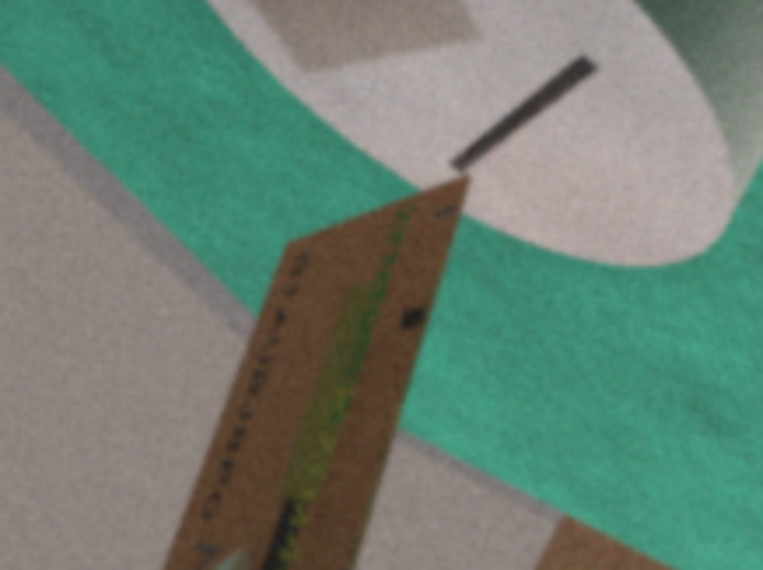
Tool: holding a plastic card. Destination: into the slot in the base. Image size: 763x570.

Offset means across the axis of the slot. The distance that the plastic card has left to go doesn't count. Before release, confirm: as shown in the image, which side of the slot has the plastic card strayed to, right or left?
Left
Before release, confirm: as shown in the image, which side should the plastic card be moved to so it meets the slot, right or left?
Right
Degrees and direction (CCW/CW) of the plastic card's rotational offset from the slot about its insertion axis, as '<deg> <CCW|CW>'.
14 CW
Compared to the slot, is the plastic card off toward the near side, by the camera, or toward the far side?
Toward the far side, 14.4 mm.
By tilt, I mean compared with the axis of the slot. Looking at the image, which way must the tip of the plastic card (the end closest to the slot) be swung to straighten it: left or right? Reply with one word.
right
